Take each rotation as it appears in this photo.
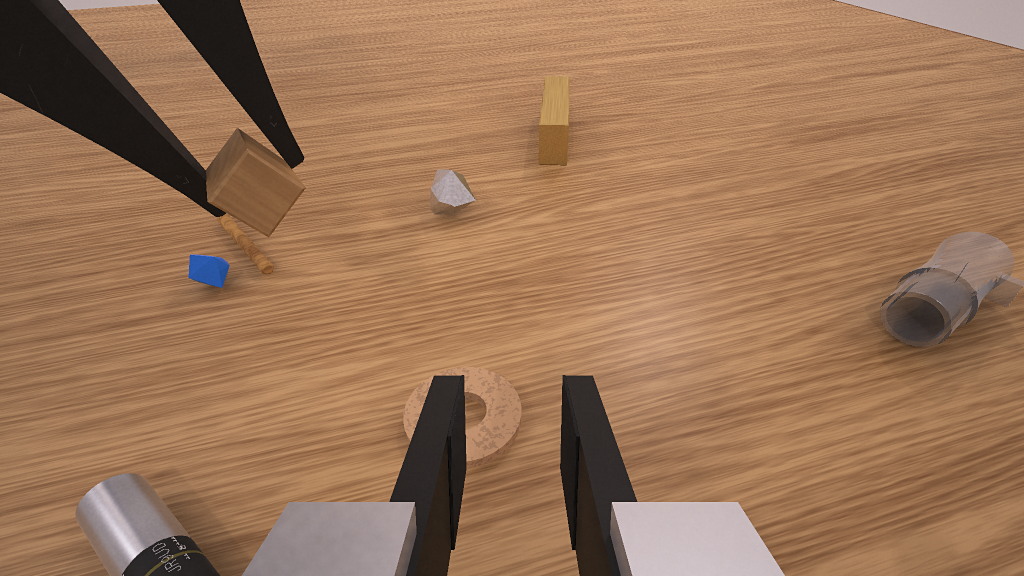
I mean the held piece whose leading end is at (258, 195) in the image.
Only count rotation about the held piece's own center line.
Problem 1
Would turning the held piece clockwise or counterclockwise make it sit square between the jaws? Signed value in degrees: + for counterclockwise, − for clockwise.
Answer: -18
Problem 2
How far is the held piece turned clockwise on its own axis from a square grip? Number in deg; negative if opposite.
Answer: -18
